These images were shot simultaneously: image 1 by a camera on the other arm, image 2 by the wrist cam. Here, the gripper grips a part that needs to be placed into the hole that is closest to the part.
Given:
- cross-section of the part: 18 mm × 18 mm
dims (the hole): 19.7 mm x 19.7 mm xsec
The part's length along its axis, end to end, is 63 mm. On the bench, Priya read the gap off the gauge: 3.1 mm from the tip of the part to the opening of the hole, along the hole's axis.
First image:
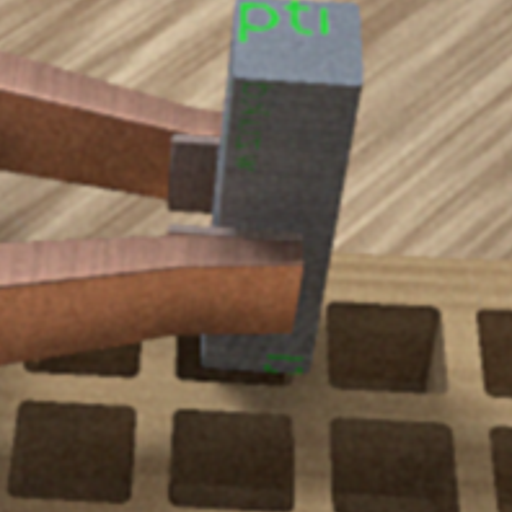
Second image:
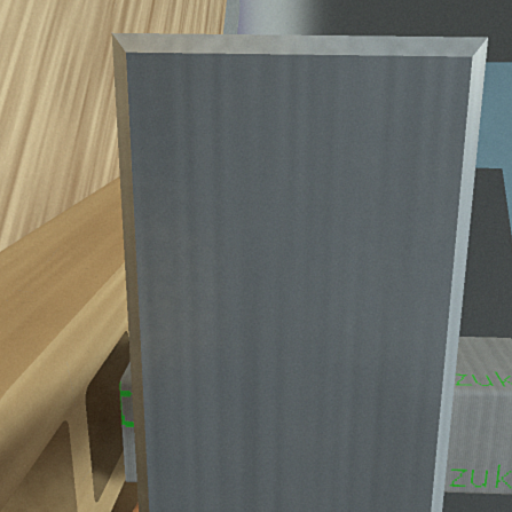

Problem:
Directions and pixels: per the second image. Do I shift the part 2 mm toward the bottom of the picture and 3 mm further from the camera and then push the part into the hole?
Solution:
Not yet. That move goes the wrong way. Move the part 2 mm toward the bottom of the picture and 3 mm nearer to the camera. Then slide it straight in.
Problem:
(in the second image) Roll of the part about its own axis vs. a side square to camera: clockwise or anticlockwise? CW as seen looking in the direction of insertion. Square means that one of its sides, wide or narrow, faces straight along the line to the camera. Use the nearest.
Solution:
anticlockwise
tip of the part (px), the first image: [256, 329]
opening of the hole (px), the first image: [234, 339]
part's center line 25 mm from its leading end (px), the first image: [270, 226]
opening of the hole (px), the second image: [112, 410]
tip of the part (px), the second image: [138, 400]
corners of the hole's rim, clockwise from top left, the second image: [127, 327], [134, 426], [95, 508], [84, 390]
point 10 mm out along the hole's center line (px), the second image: [174, 413]
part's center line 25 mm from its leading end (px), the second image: [288, 404]
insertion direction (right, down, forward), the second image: [-1.00, -0.02, 0.06]
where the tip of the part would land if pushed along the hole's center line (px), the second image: [119, 399]
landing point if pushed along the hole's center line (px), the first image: [254, 341]
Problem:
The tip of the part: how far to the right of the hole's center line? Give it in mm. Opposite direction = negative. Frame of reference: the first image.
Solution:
3
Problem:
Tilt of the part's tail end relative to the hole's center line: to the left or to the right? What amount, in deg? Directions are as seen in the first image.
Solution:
right, 2 degrees
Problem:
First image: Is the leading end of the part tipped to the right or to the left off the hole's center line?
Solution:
left
